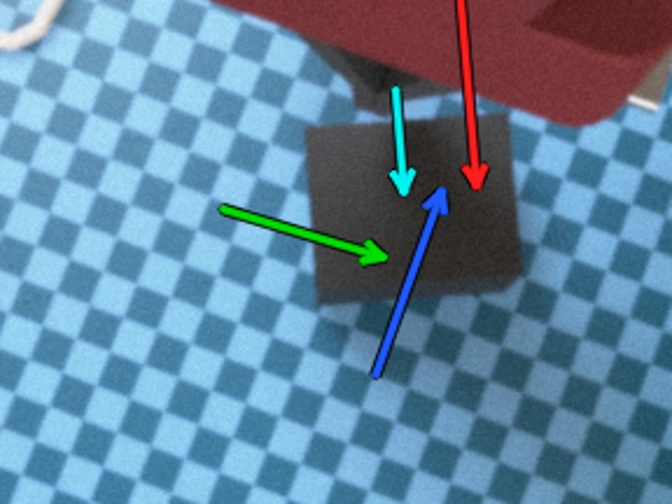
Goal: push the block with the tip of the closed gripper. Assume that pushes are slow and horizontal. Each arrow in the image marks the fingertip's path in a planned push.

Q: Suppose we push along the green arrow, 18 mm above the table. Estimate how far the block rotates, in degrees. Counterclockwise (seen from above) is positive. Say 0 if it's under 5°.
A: 14
